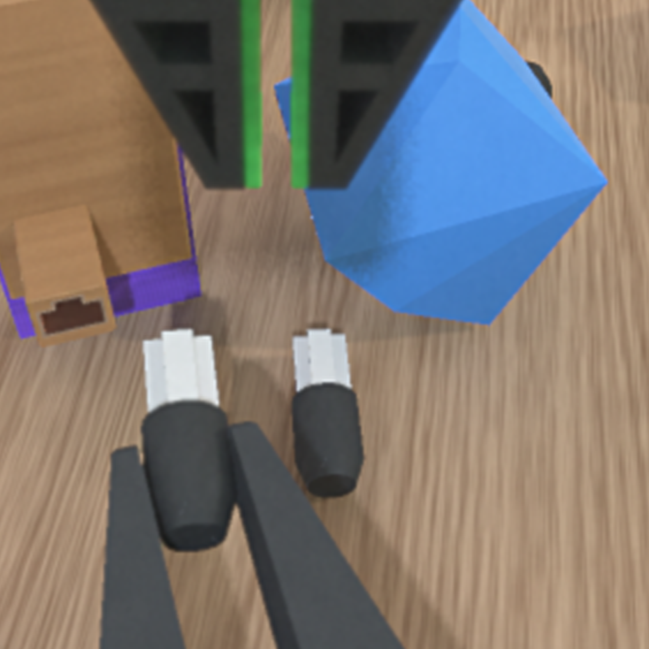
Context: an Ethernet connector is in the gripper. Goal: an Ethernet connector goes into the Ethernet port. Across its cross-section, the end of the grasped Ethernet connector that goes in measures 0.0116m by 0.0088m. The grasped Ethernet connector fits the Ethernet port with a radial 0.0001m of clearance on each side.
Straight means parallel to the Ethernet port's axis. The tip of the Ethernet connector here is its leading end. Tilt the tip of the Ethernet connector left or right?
Left
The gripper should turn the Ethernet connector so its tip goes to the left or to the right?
So the tip goes to the left.
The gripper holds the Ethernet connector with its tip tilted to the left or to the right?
The tip is tilted to the right.
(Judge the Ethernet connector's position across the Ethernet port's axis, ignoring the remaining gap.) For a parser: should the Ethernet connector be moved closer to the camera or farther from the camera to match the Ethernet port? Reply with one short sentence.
It should be moved farther from the camera.
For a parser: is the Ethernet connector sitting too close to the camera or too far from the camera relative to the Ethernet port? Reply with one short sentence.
It is too close to the camera.
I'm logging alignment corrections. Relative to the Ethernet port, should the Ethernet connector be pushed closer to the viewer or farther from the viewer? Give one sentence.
It should be pushed farther from the viewer.
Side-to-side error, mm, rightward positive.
17 mm
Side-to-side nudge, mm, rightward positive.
-17 mm
